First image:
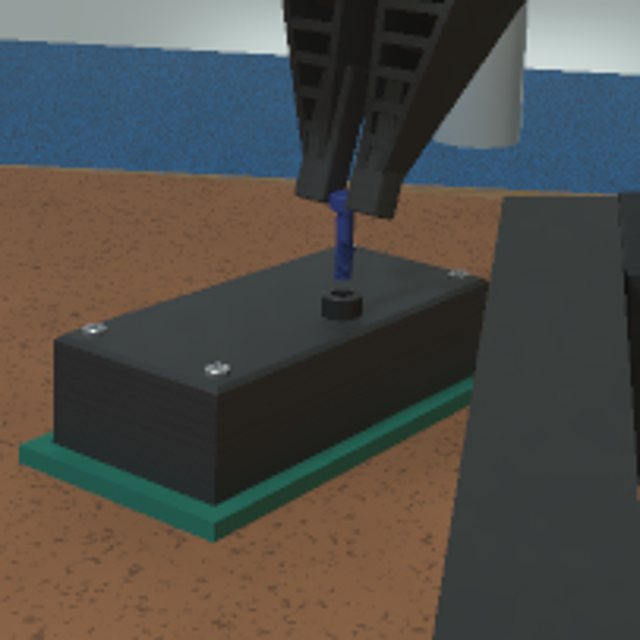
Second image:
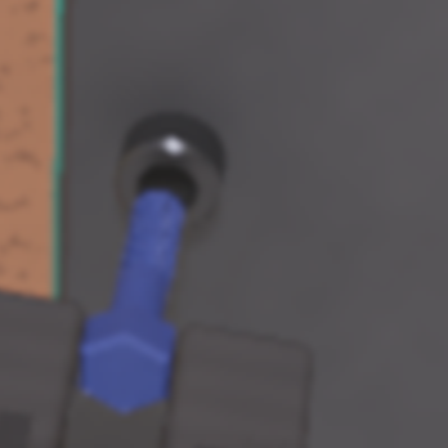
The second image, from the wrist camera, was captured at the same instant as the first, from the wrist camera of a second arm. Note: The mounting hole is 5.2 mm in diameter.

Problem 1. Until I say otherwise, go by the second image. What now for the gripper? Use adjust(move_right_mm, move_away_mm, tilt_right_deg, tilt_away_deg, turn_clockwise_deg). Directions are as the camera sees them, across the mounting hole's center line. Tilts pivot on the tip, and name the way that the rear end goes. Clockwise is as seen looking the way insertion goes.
adjust(0.3, 0.3, 0, 0, 0)
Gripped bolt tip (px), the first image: (342, 278)
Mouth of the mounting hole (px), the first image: (342, 293)
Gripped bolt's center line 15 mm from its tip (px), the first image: (345, 211)
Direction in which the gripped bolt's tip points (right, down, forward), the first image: [-0.07, 0.99, 0.15]
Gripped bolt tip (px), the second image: (158, 211)
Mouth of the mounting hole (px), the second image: (167, 189)
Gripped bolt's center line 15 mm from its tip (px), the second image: (131, 337)
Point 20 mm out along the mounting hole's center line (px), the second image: (132, 356)
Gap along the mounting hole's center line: 3.5 mm
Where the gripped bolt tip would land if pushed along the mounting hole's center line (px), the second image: (163, 185)
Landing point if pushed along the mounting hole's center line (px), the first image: (342, 294)
